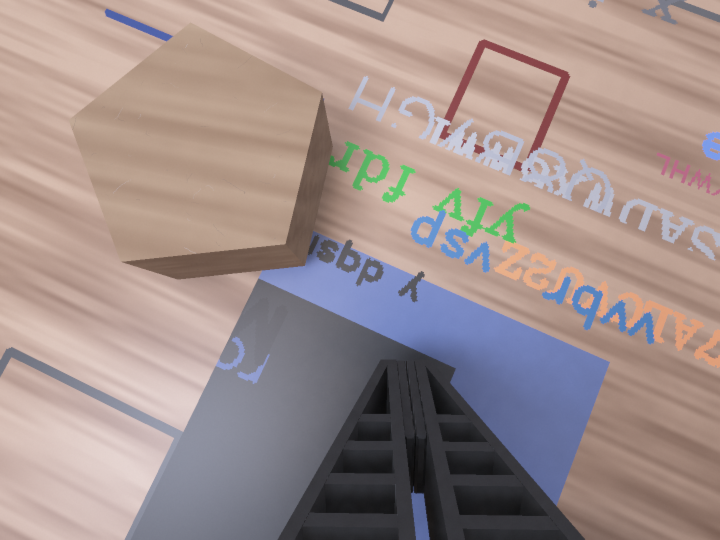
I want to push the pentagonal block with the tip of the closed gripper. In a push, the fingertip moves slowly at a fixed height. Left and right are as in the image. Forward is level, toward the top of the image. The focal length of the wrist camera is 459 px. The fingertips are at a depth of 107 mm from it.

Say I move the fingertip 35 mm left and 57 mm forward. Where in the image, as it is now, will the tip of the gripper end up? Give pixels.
[261, 153]

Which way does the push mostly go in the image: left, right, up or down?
up

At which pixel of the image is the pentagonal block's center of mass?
[218, 169]

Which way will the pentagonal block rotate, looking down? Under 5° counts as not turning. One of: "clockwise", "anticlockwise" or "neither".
anticlockwise

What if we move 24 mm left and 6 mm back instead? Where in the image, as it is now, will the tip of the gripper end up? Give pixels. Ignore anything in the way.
[302, 412]
